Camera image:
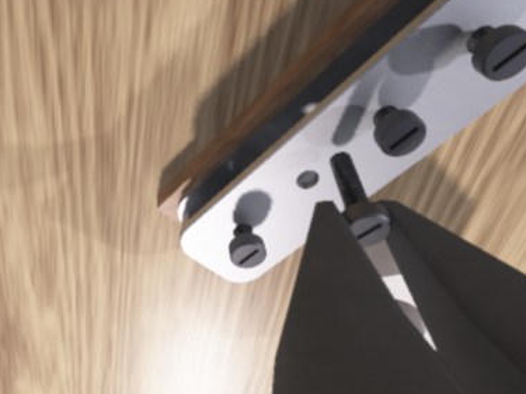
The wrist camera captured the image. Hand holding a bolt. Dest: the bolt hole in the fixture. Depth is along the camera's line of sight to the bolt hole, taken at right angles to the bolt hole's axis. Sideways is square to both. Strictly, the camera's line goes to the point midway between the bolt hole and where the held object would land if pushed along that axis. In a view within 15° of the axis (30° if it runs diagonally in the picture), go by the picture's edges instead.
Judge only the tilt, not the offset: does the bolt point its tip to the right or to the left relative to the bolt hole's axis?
right
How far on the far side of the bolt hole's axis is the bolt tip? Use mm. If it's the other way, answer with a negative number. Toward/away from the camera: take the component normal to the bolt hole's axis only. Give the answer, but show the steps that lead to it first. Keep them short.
Tip at [340, 159], bolt hole at [307, 179]
Gap along the axis ≈ 3.7 mm
Pushed straight in, it lands at [335, 151]
Its miss has a component of 13.2 px nearer to the camera
Scale that way ≈ 3.28 px/mm
Offset = 13.2 / 3.28 = 4.0 mm
Answer: -4.0
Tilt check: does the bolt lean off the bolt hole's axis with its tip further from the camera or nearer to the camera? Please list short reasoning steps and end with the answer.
Tip at [340, 159]
20 mm back along its center line: [362, 220]
If it were straight, that would be at [370, 213]
The difference has a component of 3.8 px further from the camera
At about 3.6 px/mm, that's 3.8 / 3.6 = 1.1 mm
Its back end leans asin(1.1 / 20) = 3° that way, so its tip points nearer to the camera
Answer: nearer
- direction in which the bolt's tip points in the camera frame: [0.04, -0.72, 0.70]
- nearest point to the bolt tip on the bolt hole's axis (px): [311, 188]
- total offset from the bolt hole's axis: 9.4 mm
